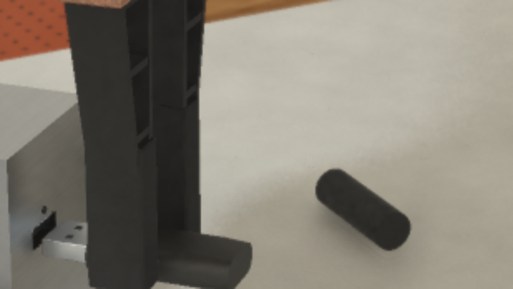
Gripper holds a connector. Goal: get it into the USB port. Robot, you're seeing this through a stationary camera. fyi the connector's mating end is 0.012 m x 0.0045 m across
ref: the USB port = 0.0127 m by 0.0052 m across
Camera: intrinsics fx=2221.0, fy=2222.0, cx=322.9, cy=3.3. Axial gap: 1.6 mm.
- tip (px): (52, 237)
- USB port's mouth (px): (44, 230)
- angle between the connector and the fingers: 90°
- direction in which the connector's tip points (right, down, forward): [-0.95, -0.11, 0.30]
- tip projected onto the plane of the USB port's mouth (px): (46, 236)
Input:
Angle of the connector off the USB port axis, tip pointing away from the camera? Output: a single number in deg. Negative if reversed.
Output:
0
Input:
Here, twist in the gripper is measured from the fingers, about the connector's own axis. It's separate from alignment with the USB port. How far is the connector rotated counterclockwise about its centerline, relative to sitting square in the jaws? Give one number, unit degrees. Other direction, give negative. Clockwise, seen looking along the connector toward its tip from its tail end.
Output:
0
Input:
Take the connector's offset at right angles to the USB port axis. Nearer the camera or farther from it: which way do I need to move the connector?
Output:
Nearer the camera.
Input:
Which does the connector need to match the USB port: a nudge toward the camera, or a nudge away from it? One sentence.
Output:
It needs a nudge toward the camera.
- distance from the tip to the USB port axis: 2 mm
